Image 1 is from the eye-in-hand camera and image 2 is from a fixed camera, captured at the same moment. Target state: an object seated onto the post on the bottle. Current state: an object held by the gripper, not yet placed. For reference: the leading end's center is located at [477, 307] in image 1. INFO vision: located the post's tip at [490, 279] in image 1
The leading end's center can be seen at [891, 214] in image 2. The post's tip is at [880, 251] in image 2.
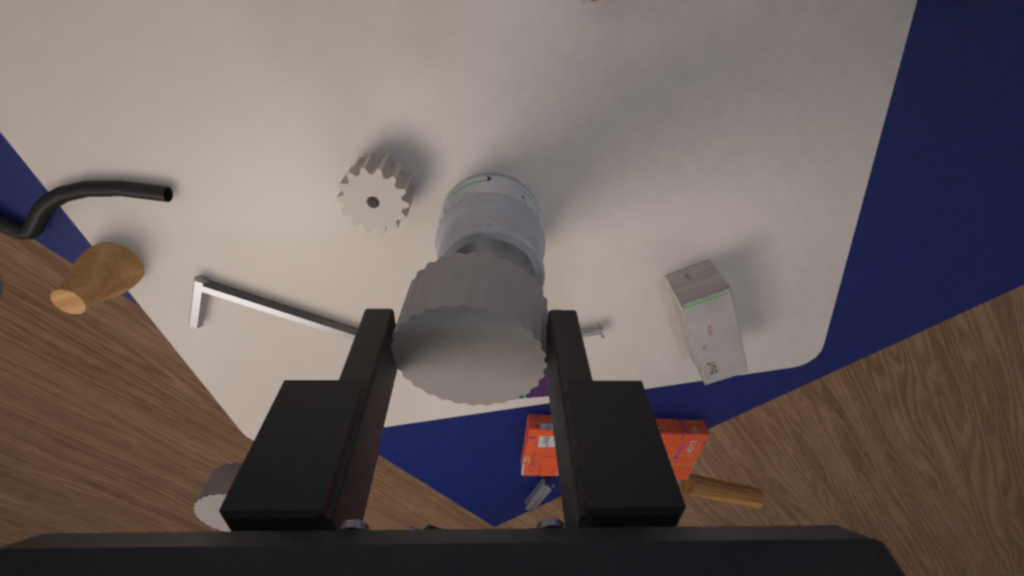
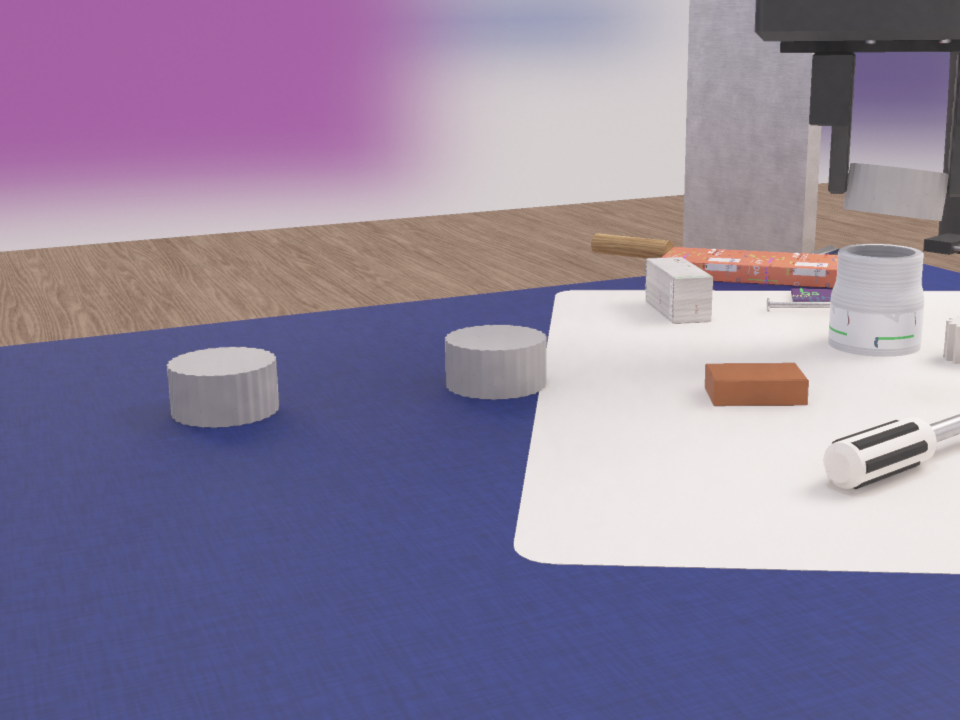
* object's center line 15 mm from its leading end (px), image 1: [472, 340]
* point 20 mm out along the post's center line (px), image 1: [489, 310]
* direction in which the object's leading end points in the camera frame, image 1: [0.08, -0.68, 0.73]
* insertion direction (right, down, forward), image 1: [-0.03, -0.57, 0.82]
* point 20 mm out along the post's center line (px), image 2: [883, 212]
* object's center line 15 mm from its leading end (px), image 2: [896, 185]
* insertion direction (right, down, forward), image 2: [0.02, 0.96, 0.27]
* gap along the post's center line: 19 mm
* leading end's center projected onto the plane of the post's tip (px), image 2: [888, 251]
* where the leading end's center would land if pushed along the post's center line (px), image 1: [479, 277]
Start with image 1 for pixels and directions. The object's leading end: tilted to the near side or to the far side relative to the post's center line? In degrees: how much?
near side, 8.5 degrees
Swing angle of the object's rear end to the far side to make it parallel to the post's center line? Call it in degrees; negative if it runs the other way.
-8.5
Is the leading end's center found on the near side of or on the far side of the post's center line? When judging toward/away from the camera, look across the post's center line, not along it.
near side
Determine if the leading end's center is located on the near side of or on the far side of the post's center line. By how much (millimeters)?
near side, 1 mm
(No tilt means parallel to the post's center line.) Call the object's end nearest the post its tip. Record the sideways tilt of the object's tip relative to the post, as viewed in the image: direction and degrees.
Right, 5.3°
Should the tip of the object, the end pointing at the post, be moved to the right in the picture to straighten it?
No
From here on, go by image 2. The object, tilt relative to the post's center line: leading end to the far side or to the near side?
near side
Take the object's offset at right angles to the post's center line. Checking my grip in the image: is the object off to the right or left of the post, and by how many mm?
Right, 4 mm
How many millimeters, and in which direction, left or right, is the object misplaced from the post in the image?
4 mm, right
